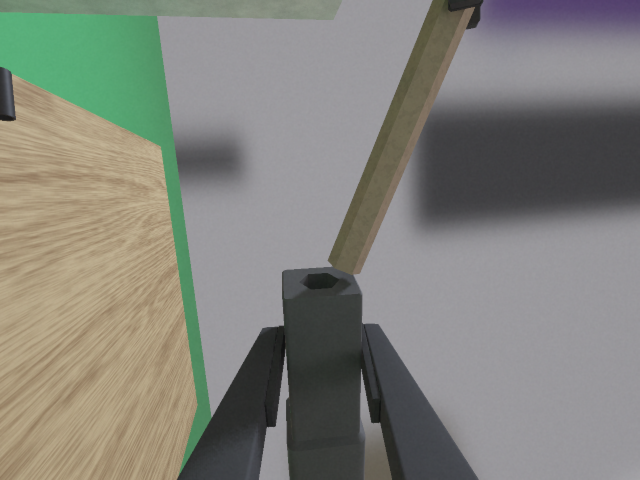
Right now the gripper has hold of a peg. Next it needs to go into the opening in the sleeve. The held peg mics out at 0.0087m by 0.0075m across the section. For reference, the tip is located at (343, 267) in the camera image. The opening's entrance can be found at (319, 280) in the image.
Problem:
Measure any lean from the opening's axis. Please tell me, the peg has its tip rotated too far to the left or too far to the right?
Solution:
Too far to the left.
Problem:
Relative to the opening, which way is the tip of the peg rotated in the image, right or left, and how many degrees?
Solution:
Left, 22 degrees
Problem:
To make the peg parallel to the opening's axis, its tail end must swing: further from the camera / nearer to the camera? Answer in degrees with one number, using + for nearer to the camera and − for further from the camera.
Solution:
6
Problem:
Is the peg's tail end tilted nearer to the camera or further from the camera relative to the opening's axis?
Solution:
Further
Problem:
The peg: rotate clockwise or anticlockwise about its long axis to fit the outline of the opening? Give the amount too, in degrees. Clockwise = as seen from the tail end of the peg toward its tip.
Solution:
13 deg anticlockwise
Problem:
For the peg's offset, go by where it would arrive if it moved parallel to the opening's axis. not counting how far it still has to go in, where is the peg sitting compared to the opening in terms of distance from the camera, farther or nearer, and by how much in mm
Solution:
farther, 1.1 mm
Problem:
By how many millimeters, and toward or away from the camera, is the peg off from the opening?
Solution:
1.1 mm away from the camera.
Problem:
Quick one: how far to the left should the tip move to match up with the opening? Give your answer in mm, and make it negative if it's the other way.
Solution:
6.0
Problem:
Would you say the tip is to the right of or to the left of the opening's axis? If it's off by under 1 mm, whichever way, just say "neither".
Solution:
Right
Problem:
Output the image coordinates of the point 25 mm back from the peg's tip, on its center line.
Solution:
(384, 170)
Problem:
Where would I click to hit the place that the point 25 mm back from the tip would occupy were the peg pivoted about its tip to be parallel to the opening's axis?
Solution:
(343, 163)
